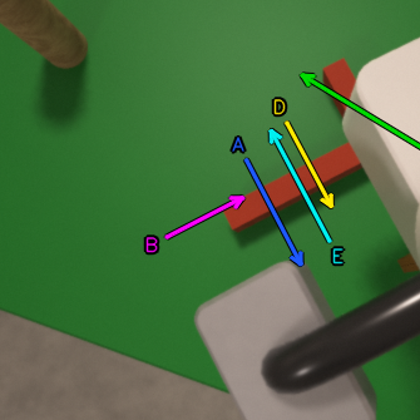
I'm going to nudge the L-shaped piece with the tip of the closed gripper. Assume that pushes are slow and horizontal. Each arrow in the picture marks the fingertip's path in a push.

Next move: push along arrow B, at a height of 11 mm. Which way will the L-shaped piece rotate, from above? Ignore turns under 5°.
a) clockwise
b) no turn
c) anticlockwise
b
